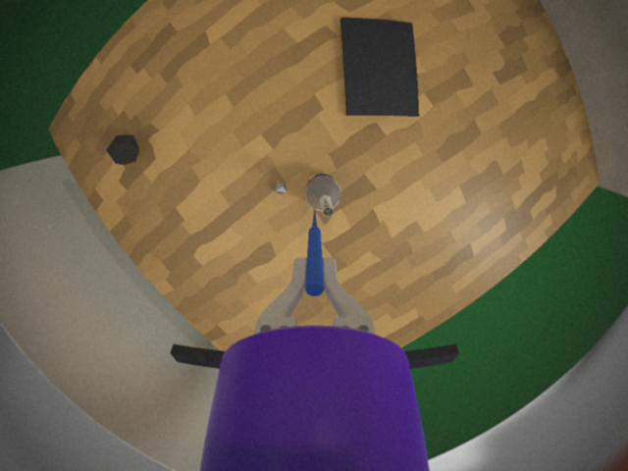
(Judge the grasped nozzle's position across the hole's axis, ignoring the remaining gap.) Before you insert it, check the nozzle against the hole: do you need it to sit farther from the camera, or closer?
Farther
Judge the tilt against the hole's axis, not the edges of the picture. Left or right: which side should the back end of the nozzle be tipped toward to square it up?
Right
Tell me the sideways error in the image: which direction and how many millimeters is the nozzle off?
Left, 13.4 mm
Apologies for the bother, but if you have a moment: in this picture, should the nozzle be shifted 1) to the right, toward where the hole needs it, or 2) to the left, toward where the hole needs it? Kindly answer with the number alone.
1
